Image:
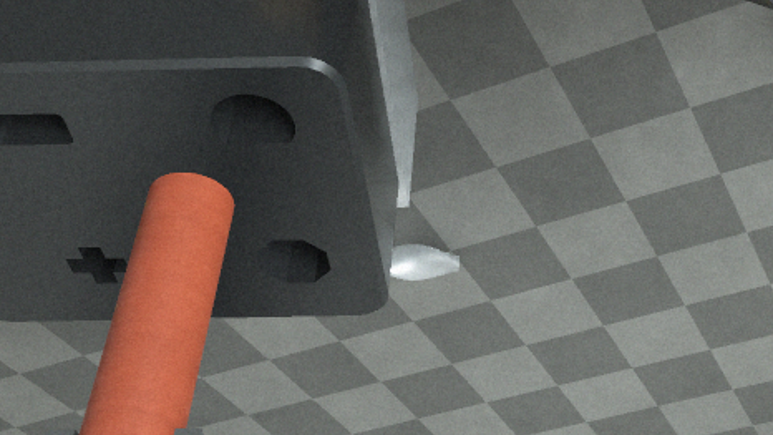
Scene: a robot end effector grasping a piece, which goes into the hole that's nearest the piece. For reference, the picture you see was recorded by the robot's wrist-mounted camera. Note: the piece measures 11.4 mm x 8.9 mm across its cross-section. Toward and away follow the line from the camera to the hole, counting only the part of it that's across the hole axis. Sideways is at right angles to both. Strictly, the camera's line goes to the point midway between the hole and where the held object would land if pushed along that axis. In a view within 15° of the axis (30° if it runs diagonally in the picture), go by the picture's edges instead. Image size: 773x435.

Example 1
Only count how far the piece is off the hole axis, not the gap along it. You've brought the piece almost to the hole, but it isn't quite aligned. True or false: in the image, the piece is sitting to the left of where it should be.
True

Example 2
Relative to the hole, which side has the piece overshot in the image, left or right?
Left

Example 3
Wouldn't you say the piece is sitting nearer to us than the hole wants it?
Yes

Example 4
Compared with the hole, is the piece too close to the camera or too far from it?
Too close

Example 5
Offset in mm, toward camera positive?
6.0 mm
